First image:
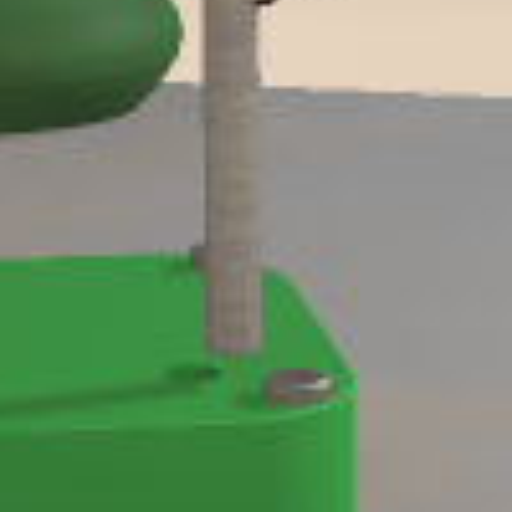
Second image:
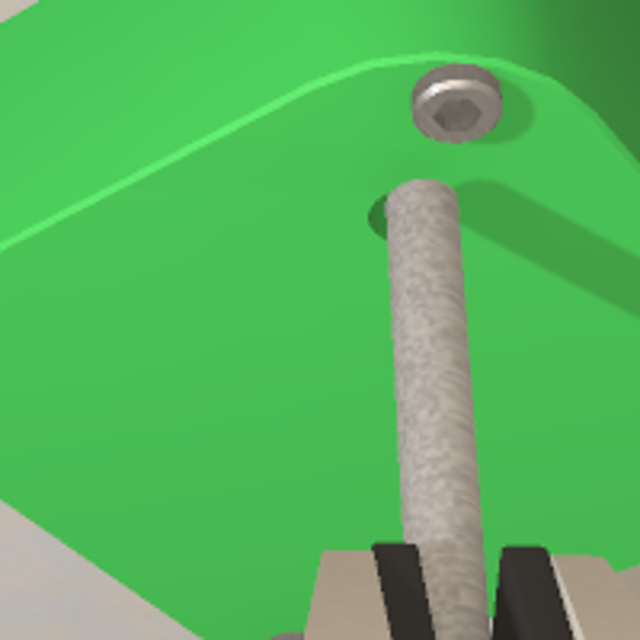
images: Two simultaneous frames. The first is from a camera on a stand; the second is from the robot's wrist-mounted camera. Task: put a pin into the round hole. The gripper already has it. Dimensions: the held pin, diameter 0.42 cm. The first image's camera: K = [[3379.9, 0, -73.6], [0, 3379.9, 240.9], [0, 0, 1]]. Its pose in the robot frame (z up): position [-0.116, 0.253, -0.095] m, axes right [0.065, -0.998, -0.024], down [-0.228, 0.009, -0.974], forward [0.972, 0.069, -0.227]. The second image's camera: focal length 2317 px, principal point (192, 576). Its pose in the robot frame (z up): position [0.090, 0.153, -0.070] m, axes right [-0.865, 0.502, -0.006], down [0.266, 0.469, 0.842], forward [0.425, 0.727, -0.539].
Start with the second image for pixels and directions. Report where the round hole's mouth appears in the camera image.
(409, 216)
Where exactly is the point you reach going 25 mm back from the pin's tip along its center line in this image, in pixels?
(444, 563)
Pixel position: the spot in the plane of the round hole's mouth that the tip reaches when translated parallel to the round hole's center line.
(419, 171)
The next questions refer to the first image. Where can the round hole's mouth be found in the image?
(188, 373)
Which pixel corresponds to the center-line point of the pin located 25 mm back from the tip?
(231, 22)
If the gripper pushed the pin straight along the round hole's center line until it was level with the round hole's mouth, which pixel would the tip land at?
(232, 380)
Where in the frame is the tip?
(232, 351)
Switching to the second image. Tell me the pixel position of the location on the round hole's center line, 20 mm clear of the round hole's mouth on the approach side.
(426, 491)
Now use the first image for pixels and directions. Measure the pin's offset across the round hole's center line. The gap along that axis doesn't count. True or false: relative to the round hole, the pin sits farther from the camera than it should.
False
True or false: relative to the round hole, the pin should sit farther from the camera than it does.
True
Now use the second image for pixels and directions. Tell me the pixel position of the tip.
(421, 200)
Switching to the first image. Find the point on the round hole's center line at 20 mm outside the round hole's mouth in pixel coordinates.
(187, 114)
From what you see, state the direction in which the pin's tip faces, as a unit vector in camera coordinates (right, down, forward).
[0.02, 0.97, 0.23]
